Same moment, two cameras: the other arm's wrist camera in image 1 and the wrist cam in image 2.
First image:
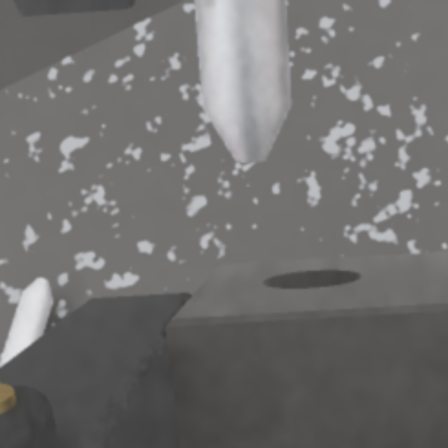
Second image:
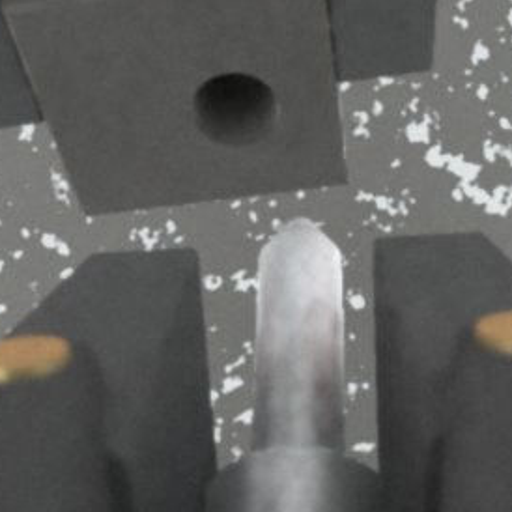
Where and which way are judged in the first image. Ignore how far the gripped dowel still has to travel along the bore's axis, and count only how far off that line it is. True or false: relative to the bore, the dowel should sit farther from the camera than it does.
False
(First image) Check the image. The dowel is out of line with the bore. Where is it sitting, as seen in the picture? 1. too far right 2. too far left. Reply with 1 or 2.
2
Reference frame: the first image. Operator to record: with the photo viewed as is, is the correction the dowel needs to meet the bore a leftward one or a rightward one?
Rightward
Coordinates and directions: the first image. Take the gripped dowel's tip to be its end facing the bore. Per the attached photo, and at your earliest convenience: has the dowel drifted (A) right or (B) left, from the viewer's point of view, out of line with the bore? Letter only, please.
B
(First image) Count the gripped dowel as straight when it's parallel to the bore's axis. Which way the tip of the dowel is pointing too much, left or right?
It points too much to the left.
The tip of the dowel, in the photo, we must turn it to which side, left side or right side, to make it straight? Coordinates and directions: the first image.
right
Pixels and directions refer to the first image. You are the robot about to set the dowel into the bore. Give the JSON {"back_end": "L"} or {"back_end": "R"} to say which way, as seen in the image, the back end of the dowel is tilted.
{"back_end": "R"}
